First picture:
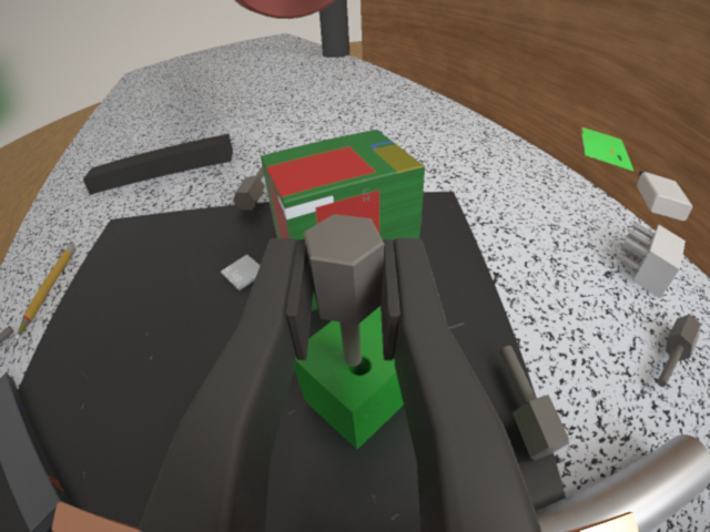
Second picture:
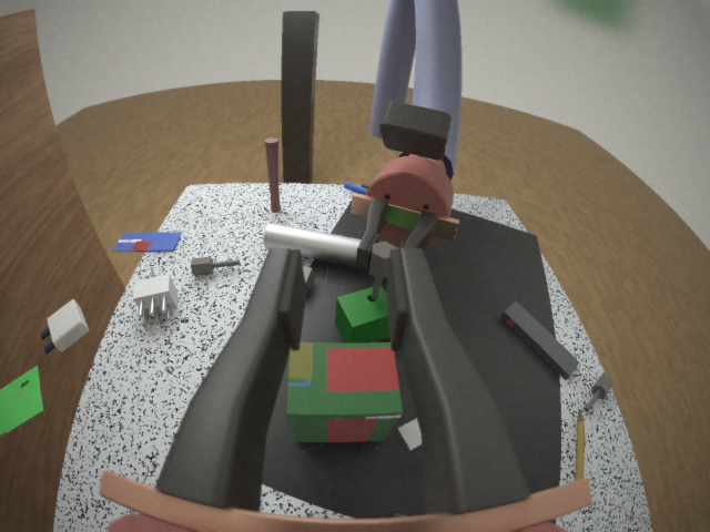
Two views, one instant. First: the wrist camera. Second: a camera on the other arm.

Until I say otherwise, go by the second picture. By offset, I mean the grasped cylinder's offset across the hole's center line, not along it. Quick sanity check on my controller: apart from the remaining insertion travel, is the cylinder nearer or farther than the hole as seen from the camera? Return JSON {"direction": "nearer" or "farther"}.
{"direction": "nearer"}

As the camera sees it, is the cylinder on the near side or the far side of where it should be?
the near side

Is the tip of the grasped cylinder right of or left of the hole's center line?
Right

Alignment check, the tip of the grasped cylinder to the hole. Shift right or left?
Left
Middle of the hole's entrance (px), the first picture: (359, 365)
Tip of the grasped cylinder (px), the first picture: (352, 359)
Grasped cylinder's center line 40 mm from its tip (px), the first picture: (345, 268)
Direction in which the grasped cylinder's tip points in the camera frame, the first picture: [0.04, 0.73, 0.68]
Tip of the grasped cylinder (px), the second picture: (374, 297)
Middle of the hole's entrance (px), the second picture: (372, 298)
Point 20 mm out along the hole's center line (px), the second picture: (375, 280)
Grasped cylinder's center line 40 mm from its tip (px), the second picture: (382, 259)
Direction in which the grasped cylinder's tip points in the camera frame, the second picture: [-0.09, 0.71, 0.70]
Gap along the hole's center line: 0.28 cm
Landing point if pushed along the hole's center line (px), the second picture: (374, 299)
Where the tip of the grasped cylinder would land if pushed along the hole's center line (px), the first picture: (353, 363)
